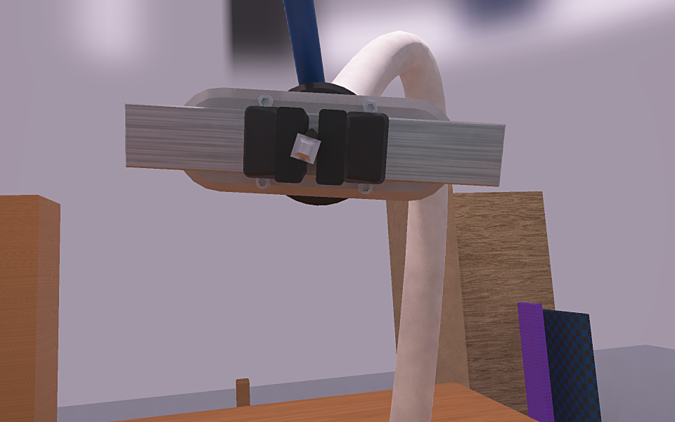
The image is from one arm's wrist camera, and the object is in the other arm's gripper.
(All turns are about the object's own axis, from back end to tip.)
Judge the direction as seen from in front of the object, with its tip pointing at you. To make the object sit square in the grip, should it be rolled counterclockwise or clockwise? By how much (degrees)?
Counterclockwise, 16°

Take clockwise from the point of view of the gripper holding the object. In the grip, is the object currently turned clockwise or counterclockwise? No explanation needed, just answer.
Counterclockwise

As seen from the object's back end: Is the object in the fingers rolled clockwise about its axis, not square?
No

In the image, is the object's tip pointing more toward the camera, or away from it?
Toward

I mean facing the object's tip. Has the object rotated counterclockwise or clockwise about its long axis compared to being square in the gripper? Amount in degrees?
Clockwise, 16°
